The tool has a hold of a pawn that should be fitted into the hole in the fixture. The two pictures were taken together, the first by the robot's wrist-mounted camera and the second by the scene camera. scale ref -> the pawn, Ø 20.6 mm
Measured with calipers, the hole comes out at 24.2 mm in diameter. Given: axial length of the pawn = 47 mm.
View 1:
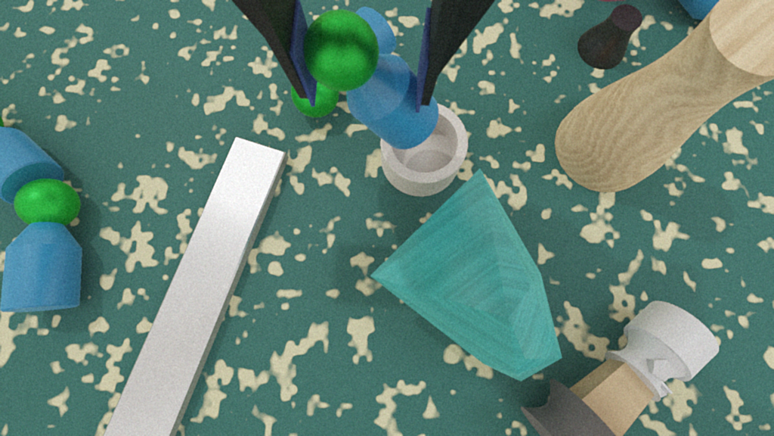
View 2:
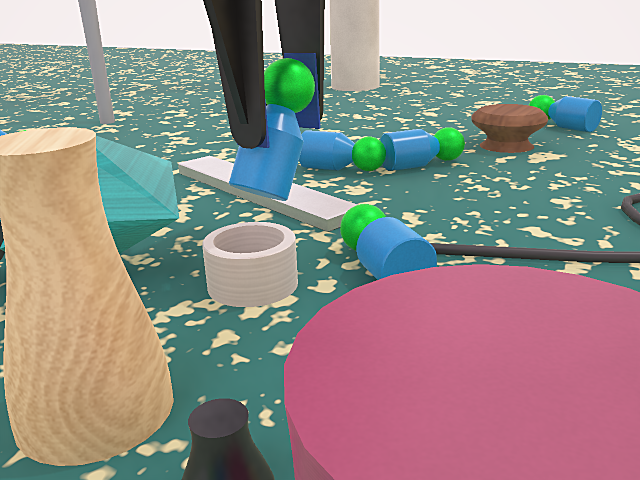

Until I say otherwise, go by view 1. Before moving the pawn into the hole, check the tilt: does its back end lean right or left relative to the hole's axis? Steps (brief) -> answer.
Lower end at (409, 120)
30 mm back along its center line: (358, 69)
If it were straight, that would be at (417, 65)
The difference has a component of 58.4 px left
At about 3.89 px/mm, that's 58.4 / 3.89 = 15.0 mm
Its back end leans asin(15.0 / 30) = 30° that way, so its lower end points right
Answer: left
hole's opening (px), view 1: (424, 140)
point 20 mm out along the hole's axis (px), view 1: (430, 114)
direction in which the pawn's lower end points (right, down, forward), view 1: [0.50, 0.24, 0.83]
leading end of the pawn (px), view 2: (257, 192)
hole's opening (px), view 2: (249, 238)
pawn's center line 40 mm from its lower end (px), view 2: (289, 79)
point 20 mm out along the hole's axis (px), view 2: (244, 182)
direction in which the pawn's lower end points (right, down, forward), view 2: [-0.27, 0.96, -0.03]
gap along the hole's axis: 14.5 mm
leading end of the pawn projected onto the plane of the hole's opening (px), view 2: (260, 232)
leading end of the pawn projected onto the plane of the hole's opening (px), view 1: (407, 138)
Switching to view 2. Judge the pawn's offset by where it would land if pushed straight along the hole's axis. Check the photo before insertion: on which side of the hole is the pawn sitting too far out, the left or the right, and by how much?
The right, 4.2 mm
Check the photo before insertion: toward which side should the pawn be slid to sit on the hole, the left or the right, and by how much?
The left, 4.2 mm
